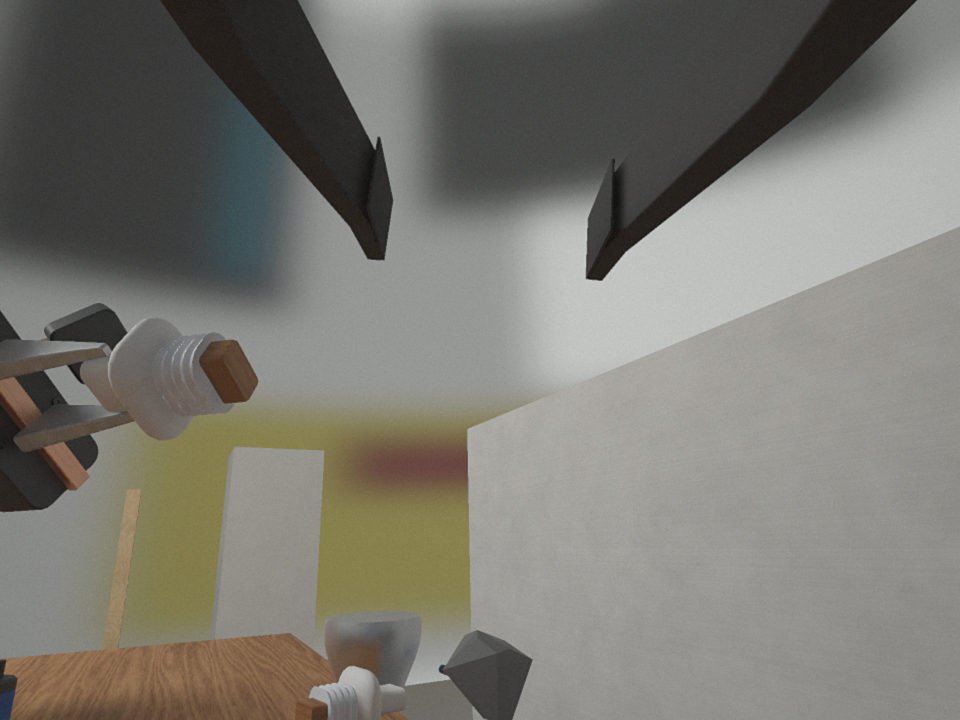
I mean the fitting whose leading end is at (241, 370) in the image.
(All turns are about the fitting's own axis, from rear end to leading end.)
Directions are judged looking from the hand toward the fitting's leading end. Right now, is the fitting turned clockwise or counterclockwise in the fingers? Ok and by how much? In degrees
Clockwise, 7 degrees
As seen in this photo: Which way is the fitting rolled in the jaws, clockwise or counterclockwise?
Counterclockwise
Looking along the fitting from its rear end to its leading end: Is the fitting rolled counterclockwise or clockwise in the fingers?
Clockwise
